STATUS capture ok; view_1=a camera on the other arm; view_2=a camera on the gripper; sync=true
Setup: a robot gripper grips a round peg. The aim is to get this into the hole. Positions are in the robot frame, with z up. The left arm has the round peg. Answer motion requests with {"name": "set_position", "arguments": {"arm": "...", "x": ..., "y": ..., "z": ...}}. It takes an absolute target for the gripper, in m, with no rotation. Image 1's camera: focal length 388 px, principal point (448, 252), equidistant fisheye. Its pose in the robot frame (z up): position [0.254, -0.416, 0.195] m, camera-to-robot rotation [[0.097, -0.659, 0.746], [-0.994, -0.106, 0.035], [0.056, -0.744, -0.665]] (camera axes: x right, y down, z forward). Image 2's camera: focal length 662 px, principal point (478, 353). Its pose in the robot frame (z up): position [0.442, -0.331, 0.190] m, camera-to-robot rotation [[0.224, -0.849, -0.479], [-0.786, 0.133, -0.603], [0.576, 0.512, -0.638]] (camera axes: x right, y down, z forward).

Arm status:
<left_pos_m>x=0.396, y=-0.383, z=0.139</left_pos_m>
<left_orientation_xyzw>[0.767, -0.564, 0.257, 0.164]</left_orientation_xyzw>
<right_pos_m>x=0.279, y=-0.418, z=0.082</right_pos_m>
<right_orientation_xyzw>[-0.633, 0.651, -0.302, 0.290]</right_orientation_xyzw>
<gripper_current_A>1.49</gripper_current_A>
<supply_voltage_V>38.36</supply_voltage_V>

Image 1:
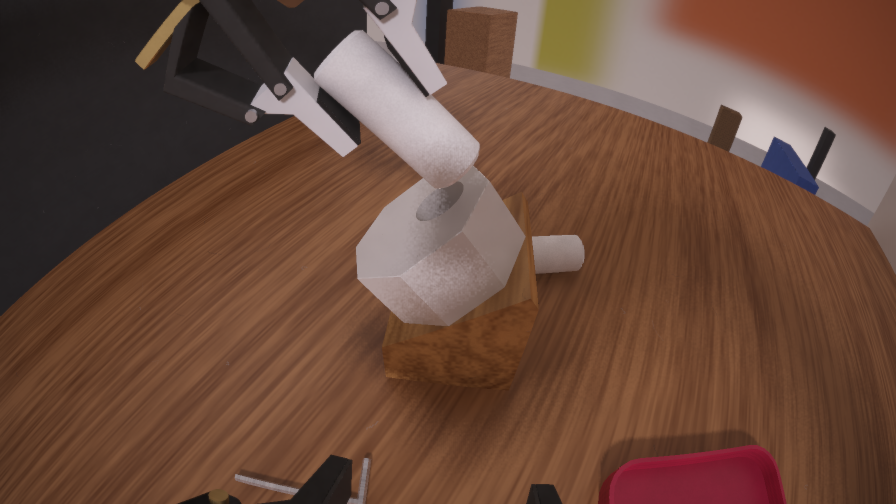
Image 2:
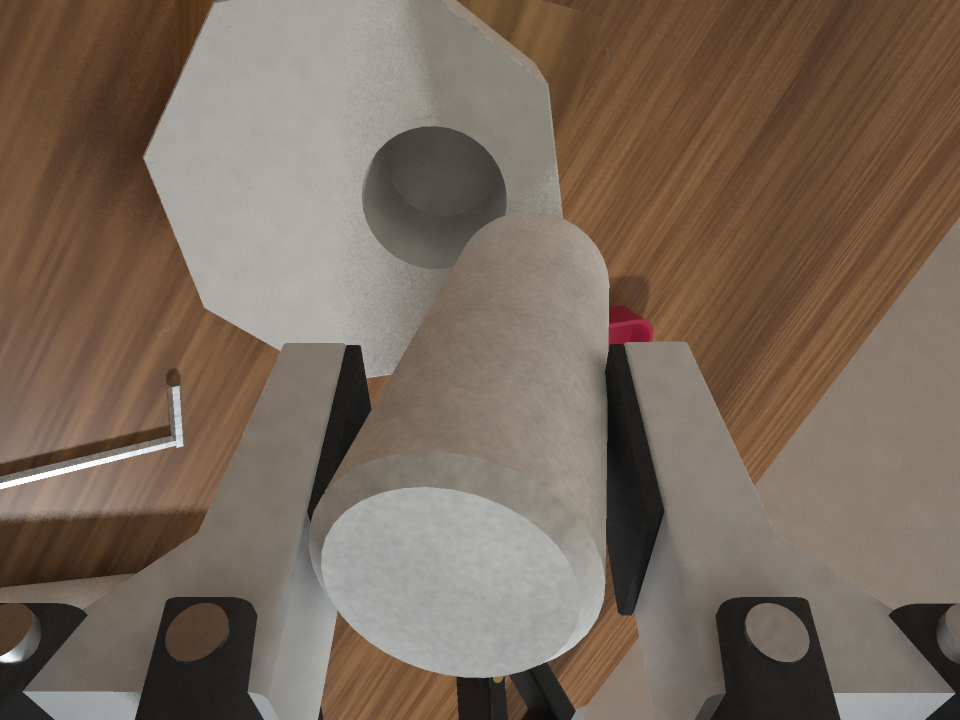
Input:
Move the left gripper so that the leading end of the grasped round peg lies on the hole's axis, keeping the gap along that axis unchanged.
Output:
{"name": "set_position", "arguments": {"arm": "left", "x": 0.402, "y": -0.367, "z": 0.127}}

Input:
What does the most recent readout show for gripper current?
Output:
1.49 A
